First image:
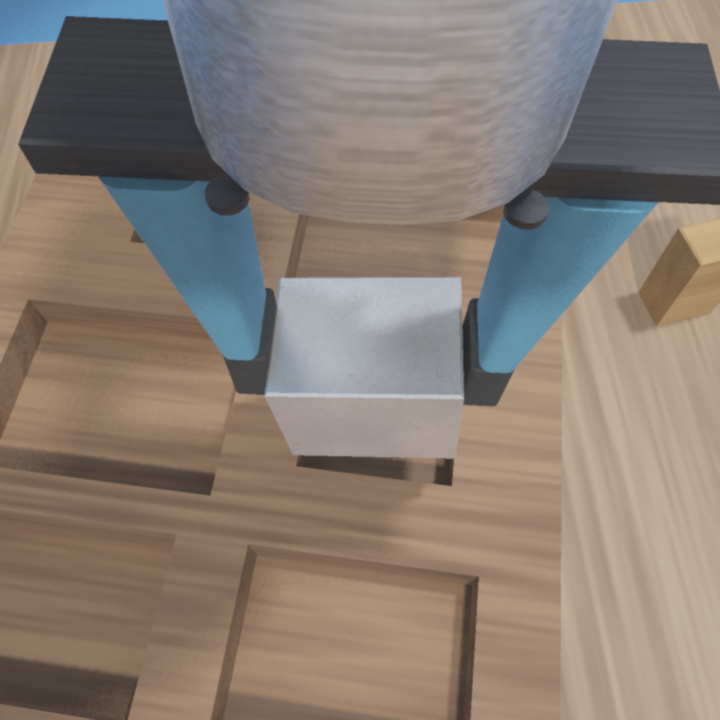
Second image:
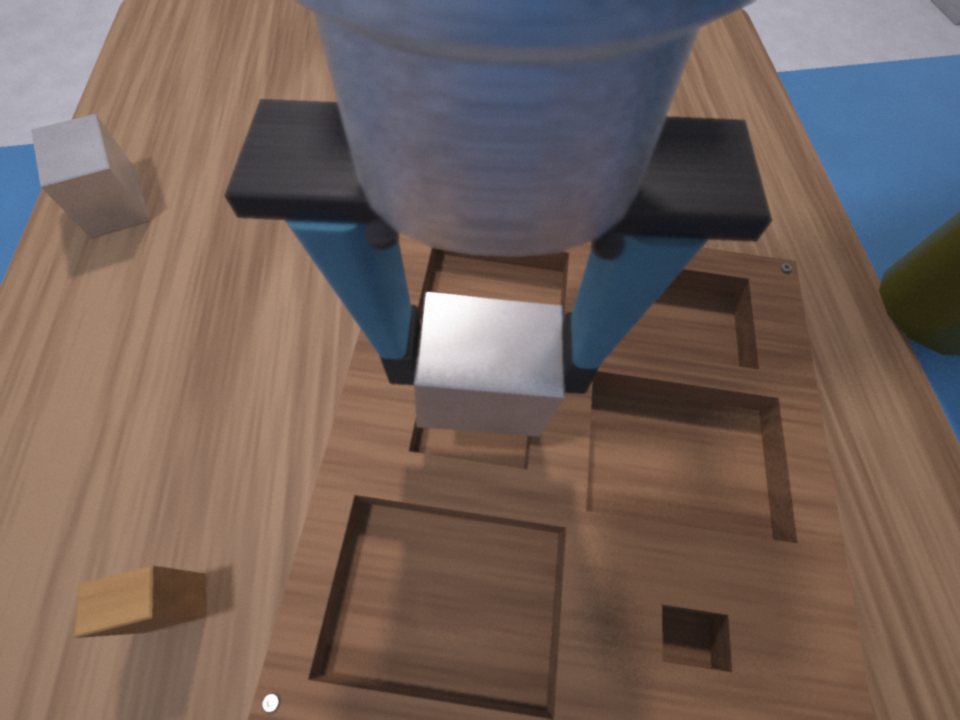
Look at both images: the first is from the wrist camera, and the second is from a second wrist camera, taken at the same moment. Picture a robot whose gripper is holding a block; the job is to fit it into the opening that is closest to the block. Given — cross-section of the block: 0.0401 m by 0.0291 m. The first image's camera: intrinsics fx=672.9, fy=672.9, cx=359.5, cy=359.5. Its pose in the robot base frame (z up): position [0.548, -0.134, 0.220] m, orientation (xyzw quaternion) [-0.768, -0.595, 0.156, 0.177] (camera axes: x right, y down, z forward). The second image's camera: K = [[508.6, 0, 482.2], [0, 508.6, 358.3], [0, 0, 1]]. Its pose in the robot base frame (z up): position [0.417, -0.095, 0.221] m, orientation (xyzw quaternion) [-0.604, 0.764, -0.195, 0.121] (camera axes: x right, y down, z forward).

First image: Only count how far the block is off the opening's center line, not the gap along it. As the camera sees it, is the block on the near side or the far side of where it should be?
the near side
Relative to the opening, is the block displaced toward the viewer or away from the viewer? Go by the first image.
Toward the viewer
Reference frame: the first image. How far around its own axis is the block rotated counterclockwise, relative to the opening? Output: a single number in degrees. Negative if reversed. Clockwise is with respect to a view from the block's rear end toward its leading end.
5
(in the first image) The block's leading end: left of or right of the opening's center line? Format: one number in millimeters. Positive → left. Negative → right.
1.2
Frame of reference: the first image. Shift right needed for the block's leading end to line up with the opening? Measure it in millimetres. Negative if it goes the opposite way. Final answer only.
1.2
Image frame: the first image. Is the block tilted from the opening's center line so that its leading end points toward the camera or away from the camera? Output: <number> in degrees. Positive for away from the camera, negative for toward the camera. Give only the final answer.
-1
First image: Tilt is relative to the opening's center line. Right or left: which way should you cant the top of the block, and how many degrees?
Right, 3 degrees
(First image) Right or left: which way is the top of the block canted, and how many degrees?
Left, 3 degrees
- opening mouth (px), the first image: (380, 422)
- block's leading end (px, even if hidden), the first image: (375, 403)
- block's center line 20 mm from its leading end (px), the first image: (370, 368)
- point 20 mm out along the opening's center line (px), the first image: (380, 393)
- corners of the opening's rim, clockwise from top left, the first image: (315, 363), (460, 380), (452, 486), (295, 466)
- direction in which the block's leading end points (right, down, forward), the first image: [0.08, 0.46, 0.88]
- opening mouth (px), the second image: (474, 418)
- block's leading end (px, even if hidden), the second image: (480, 391)
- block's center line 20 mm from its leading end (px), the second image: (486, 366)
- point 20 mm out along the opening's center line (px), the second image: (476, 398)
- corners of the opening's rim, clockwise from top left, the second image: (425, 371), (536, 387), (527, 469), (408, 451)
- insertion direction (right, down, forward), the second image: [-0.05, 0.44, 0.89]
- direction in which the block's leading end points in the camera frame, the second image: [-0.10, 0.43, 0.90]
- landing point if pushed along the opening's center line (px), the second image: (477, 411)
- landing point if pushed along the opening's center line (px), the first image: (376, 431)
